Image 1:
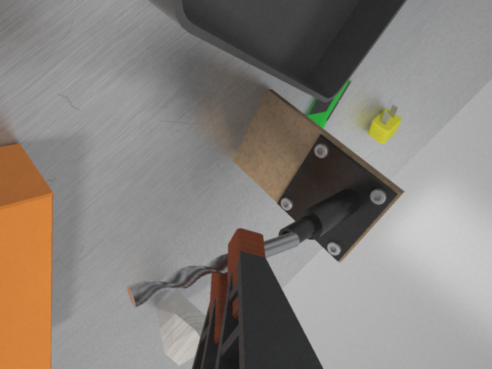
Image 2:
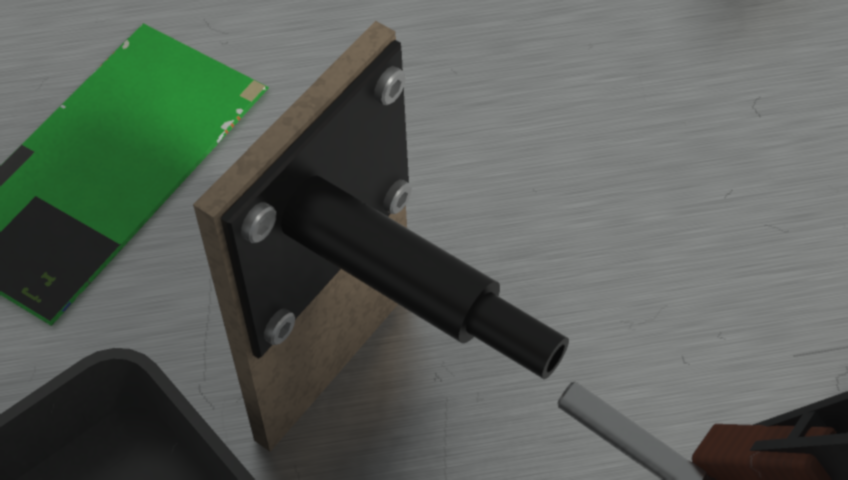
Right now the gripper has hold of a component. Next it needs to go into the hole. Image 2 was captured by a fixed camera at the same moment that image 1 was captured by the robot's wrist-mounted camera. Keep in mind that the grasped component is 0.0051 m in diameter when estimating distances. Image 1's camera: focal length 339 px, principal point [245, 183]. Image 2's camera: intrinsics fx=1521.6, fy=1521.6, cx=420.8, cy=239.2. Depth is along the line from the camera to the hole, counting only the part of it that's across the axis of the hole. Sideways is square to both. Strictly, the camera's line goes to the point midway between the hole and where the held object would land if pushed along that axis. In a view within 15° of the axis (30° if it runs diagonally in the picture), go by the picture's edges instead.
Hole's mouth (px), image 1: [287, 238]
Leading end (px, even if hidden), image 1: [294, 239]
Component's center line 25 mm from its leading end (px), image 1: [238, 259]
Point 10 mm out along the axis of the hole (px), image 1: [271, 248]
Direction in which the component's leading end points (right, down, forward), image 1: [0.73, -0.11, 0.67]
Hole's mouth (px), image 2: [555, 358]
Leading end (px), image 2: [564, 392]
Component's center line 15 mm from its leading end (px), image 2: [643, 447]
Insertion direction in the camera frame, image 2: [-0.80, -0.48, 0.35]
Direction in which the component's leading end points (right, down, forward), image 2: [-0.80, -0.56, 0.22]
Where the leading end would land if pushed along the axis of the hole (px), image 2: [535, 374]
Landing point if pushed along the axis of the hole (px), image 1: [302, 234]

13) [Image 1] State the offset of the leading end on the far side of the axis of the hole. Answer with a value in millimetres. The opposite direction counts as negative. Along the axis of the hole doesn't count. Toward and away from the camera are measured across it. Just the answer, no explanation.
-6.9

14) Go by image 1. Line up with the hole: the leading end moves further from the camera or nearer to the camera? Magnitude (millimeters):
6.9 mm further

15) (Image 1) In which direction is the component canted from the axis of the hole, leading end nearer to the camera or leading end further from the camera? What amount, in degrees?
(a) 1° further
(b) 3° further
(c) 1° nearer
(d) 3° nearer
d

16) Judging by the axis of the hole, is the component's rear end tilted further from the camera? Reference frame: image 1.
Yes

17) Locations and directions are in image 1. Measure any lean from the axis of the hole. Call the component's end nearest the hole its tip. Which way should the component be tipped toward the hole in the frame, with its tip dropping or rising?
rising

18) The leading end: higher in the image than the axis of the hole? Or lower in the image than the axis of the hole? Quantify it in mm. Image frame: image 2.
3.9 mm lower
